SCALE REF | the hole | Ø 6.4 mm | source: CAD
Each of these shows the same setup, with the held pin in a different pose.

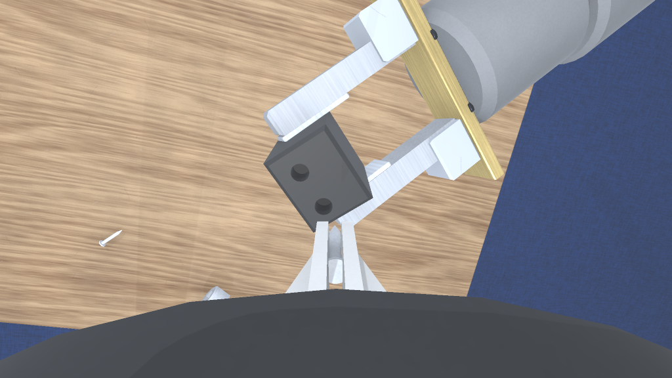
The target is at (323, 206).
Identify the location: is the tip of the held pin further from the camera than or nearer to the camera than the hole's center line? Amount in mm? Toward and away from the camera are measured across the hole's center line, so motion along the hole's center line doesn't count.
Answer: Further, 2.8 mm
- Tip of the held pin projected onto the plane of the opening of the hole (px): (334, 214)
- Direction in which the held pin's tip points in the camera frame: [-0.01, -0.37, 0.93]
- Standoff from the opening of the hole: 9.9 mm

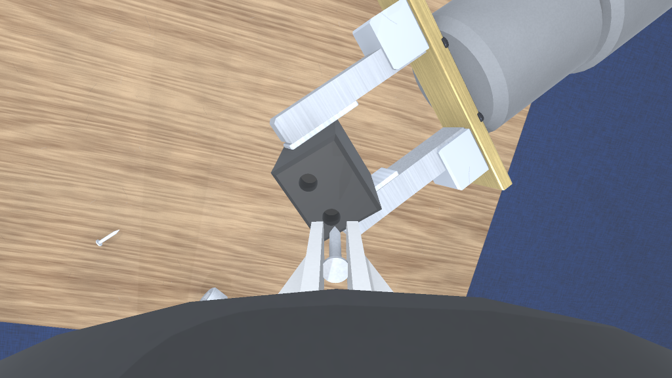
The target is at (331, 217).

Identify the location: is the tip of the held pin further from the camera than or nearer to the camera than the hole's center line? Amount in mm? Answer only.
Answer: Further, 0.8 mm
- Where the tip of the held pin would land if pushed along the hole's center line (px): (334, 219)
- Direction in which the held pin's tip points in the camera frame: [-0.01, -0.34, 0.94]
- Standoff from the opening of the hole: 6.1 mm

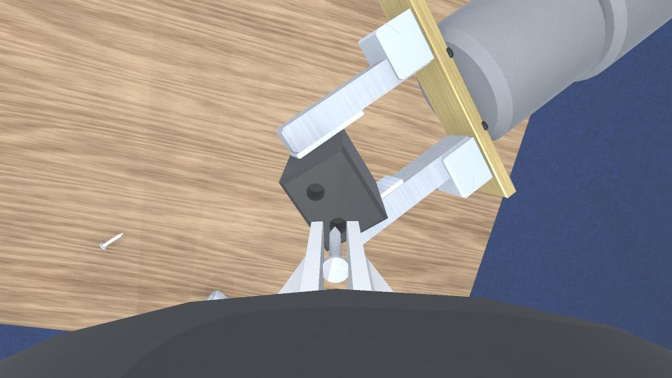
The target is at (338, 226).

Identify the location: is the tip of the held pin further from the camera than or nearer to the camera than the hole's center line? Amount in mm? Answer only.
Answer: Nearer, 2.7 mm
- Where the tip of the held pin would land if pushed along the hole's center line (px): (334, 218)
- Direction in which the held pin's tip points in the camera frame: [-0.01, -0.34, 0.94]
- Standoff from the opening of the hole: 6.8 mm

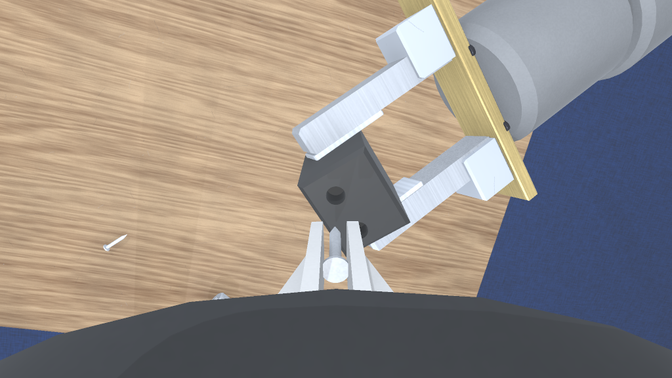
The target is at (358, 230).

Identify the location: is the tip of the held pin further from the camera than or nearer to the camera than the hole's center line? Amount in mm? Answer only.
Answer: Nearer, 2.6 mm
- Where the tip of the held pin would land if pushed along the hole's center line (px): (334, 225)
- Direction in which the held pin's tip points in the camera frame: [-0.01, -0.34, 0.94]
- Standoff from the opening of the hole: 1.3 mm

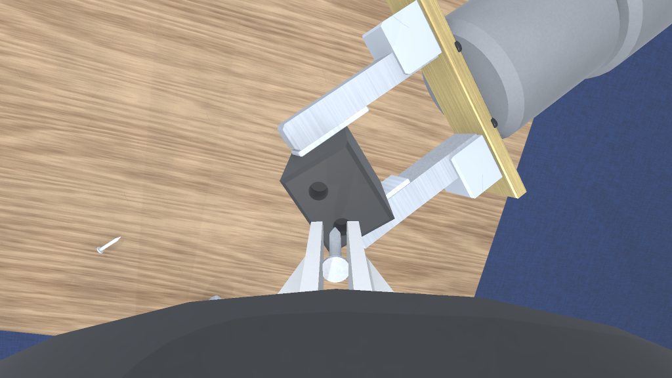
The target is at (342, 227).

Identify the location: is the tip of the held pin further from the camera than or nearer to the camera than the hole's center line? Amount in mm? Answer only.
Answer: 0.0 mm
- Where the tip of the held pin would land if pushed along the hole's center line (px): (334, 227)
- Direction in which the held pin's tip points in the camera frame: [-0.01, -0.33, 0.95]
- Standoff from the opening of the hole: 0.4 mm

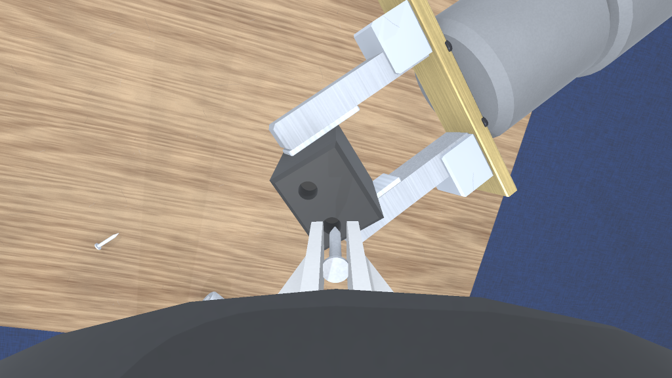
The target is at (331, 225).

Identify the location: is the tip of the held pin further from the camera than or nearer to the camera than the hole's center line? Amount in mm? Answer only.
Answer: Nearer, 0.3 mm
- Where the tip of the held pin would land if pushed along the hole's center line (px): (334, 225)
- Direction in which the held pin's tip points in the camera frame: [-0.01, -0.34, 0.94]
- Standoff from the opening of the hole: 1.7 mm
